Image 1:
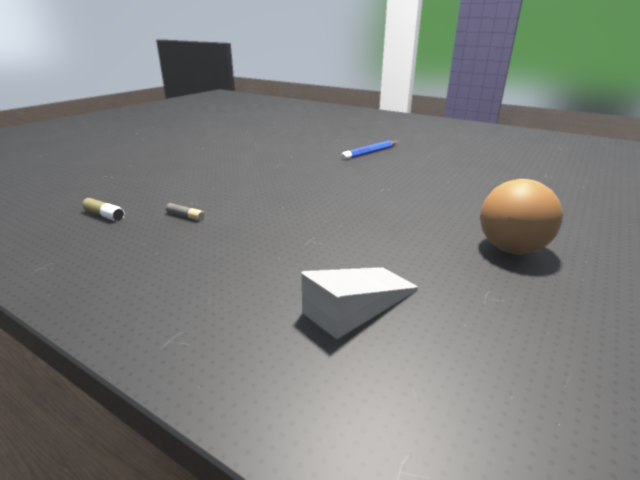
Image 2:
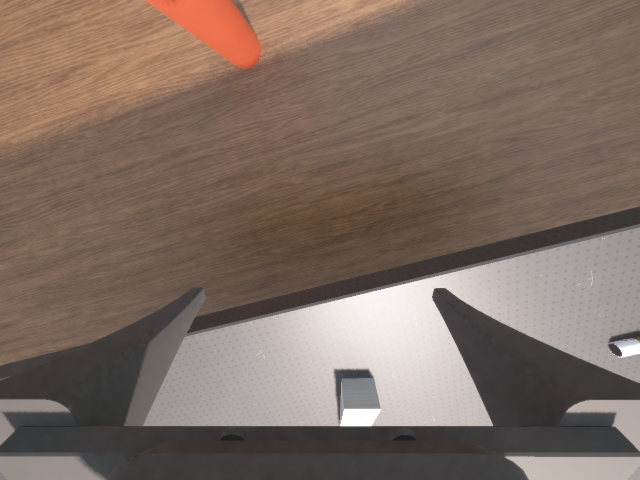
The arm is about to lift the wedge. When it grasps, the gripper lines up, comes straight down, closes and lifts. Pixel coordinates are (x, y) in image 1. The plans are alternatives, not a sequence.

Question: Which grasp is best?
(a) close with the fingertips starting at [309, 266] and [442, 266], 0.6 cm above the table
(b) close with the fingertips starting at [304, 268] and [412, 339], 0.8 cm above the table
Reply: (b)

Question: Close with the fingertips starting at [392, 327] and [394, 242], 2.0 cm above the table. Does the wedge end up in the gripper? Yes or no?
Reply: No

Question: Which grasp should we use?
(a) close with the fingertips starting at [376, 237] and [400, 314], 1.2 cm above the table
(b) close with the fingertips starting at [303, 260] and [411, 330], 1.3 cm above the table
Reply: (b)

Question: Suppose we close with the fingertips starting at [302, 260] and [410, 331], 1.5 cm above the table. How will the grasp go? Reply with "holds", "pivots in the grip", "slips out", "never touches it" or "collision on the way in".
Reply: holds

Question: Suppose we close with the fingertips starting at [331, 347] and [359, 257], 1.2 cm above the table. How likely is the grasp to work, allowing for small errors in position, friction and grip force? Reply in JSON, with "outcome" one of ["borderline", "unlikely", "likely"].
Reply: {"outcome": "borderline"}

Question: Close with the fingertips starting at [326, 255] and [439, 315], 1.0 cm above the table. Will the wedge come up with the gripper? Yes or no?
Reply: Yes

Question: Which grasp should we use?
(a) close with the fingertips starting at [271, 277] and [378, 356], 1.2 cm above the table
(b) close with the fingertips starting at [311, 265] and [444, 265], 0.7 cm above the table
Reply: (a)

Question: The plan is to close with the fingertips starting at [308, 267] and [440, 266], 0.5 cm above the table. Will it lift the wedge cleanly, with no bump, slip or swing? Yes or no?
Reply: No

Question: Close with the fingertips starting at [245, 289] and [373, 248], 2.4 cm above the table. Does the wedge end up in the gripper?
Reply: No
